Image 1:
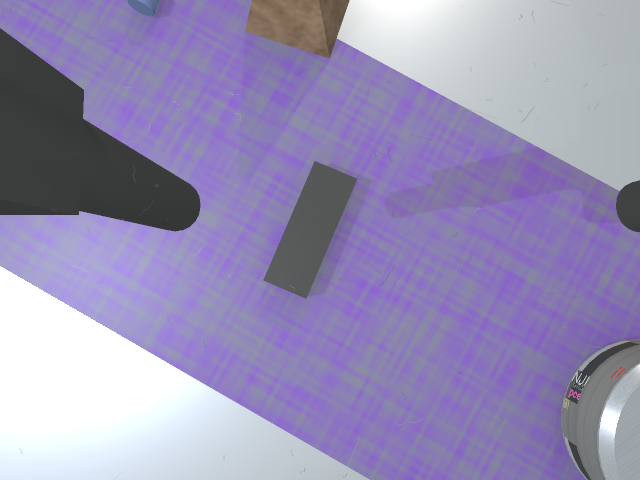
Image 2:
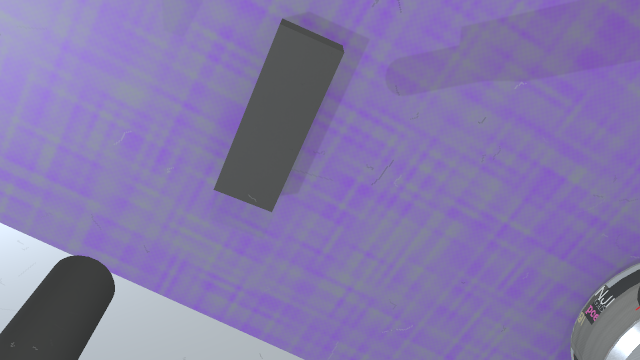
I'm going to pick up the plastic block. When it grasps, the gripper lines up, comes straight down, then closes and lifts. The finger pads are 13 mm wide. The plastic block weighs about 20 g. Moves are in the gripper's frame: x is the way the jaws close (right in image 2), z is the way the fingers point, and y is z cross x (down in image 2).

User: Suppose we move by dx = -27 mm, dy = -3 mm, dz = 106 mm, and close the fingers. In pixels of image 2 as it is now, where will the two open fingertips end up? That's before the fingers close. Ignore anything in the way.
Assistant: (135, 114) and (420, 118)

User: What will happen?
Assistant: It's held firmly, and lifts cleanly.

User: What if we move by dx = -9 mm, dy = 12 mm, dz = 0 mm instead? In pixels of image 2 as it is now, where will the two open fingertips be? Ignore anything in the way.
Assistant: (78, 329) and (579, 334)

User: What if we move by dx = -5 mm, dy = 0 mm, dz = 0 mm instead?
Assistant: (93, 282) and (615, 287)
